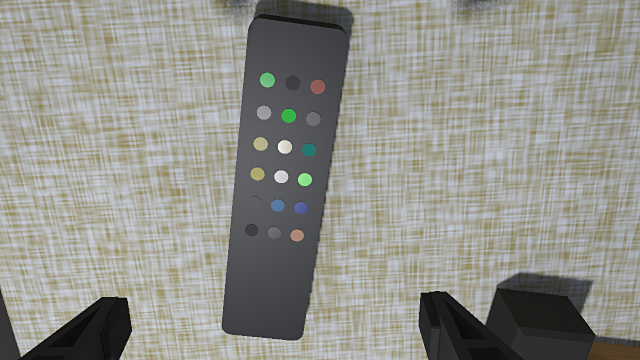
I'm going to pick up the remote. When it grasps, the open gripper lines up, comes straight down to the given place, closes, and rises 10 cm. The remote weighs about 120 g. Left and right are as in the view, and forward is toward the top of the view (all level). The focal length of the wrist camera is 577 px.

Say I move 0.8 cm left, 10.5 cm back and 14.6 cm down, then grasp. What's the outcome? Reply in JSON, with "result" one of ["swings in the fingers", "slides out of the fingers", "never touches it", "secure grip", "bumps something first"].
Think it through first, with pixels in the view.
Open fingertips: (210, 316) and (347, 314)
Their height above the table: 1.0 cm
Way in: clear.
The fingers overlap it by 0.8 cm from their tips.
Width at the pads: 4.7 cm
Once gripped, the pads press on it head-on.
Weight: about 120 g
Center of mass: (279, 190), 7.8 cm horizontally from the middle of where it's gripped
The pads can hold that.
Answer: {"result": "secure grip"}

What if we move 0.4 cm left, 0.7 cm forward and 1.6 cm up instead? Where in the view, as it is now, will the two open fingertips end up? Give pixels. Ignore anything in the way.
(89, 330) and (414, 324)

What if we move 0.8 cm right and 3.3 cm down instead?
(184, 253) and (426, 249)
